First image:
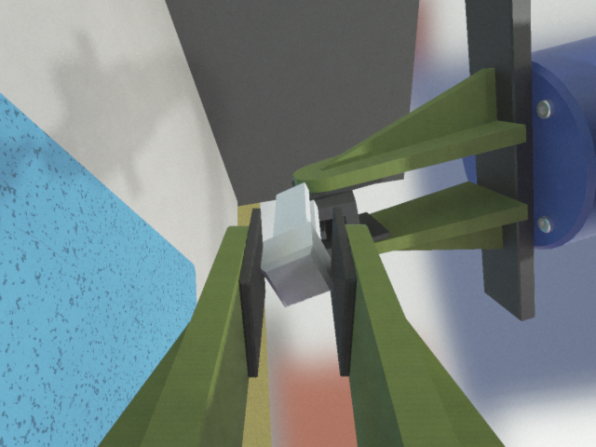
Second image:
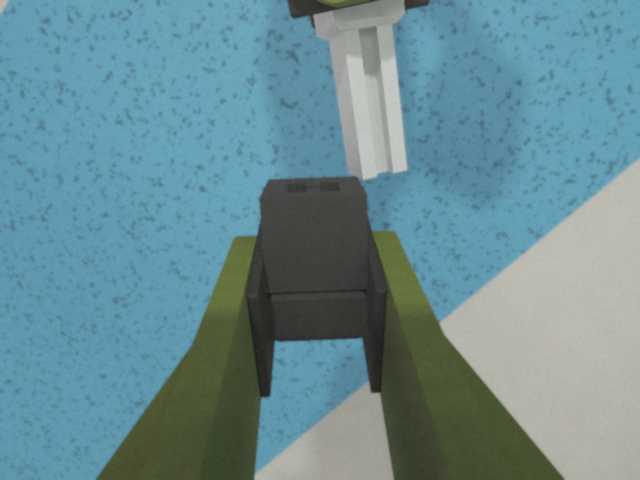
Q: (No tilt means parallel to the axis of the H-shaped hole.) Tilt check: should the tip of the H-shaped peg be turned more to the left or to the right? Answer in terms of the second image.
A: left

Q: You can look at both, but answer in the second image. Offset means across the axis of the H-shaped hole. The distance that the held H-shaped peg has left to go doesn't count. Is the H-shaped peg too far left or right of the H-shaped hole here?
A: right

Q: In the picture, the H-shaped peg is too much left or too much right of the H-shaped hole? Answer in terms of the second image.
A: Too much right

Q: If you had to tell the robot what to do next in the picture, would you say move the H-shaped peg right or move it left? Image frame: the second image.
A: I'd say move it left.

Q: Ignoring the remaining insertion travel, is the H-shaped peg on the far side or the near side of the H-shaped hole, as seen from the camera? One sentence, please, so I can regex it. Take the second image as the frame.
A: It is on the far side.

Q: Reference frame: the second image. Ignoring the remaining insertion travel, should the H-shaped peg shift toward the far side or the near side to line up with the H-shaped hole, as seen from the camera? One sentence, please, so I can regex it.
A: It should shift toward the near side.
